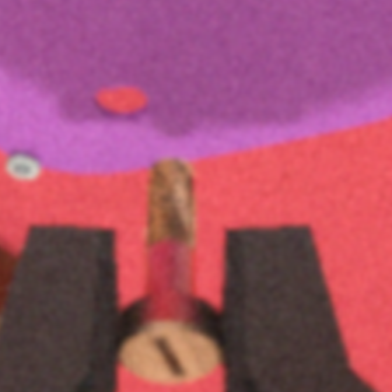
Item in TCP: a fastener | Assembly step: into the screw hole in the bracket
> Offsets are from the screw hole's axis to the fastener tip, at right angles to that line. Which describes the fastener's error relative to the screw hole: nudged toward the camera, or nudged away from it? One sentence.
It's nudged away from the camera.
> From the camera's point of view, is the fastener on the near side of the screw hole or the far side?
The far side.
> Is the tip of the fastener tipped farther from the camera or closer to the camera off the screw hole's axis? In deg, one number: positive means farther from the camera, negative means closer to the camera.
6
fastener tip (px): (171, 172)
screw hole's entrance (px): (121, 103)
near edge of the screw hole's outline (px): (121, 85)
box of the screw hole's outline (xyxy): [94, 85, 147, 121]
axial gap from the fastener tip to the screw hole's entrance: 7.0 mm
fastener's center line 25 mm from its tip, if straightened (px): (165, 337)
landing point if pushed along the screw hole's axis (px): (172, 132)
